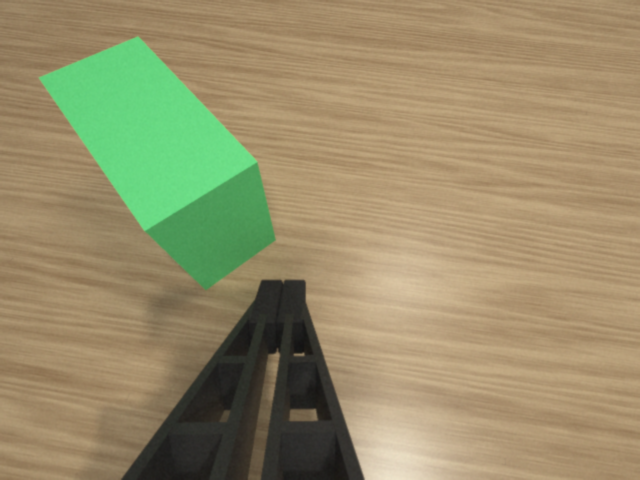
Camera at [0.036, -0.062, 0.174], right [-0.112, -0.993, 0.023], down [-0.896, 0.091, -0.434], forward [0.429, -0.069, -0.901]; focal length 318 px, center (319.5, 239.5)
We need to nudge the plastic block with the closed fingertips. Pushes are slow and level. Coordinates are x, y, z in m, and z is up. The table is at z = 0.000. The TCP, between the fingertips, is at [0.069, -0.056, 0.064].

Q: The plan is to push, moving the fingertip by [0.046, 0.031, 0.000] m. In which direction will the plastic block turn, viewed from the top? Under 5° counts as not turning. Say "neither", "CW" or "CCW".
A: neither

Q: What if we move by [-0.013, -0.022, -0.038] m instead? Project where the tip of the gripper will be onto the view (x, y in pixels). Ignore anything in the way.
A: [340, 341]

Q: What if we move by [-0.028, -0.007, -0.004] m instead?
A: [312, 376]

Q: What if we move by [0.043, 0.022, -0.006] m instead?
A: [225, 204]

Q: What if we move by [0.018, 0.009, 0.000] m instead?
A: [256, 250]

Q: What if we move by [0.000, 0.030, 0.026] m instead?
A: [165, 277]

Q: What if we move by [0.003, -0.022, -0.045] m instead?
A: [335, 309]

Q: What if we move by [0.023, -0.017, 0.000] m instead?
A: [323, 231]

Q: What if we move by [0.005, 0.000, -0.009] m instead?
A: [284, 287]
